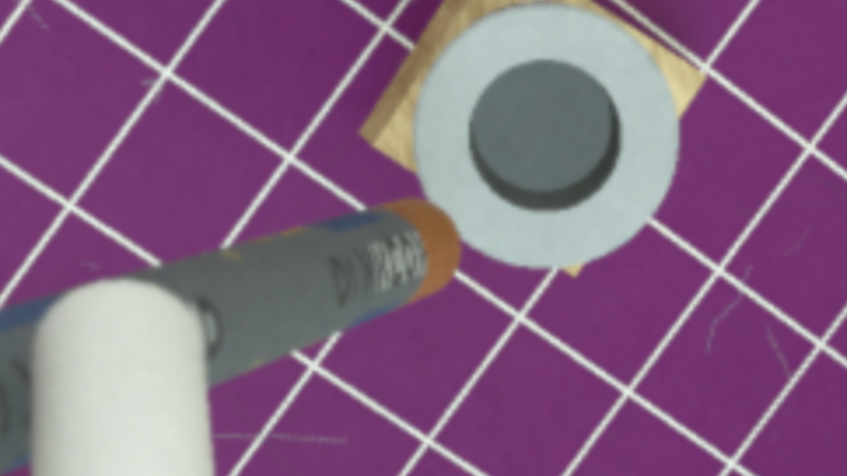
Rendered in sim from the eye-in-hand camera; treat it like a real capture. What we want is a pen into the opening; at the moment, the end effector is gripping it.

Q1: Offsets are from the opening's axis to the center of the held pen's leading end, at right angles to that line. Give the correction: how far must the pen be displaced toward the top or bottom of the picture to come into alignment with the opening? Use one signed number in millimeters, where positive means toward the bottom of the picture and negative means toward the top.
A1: -8.8 mm
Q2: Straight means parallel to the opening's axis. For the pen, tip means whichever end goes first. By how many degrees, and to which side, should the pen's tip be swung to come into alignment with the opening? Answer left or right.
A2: 11.2 degrees, left
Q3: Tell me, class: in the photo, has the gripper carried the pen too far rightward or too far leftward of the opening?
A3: It has carried it too far leftward.
